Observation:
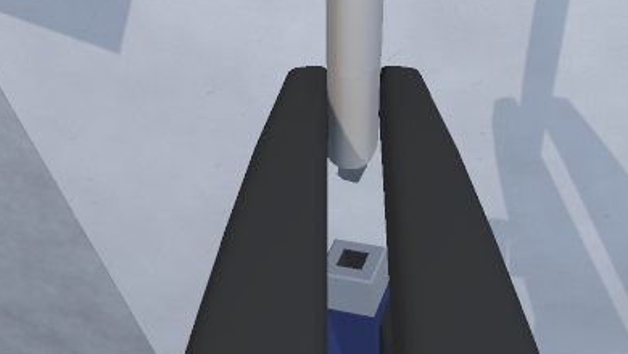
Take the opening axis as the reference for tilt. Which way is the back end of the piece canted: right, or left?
It's canted right.

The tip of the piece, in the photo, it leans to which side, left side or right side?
left

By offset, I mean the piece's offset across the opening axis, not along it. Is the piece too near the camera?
No

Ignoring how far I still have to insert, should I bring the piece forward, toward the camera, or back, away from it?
I should bring it forward.

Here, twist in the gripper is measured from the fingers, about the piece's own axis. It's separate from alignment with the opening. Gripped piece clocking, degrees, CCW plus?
-20.7°

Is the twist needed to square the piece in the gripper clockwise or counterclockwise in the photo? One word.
counterclockwise

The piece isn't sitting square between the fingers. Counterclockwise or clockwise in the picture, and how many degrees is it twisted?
Clockwise, 20.7°

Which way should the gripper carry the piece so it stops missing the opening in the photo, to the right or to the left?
It should carry it to the left.

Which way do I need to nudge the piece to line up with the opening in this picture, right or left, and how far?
Left, 1 mm

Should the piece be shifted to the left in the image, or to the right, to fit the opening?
It should be shifted to the left.

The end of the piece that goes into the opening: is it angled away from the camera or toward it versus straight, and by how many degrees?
Away from the camera, 10.6°

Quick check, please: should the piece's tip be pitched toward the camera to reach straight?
Yes
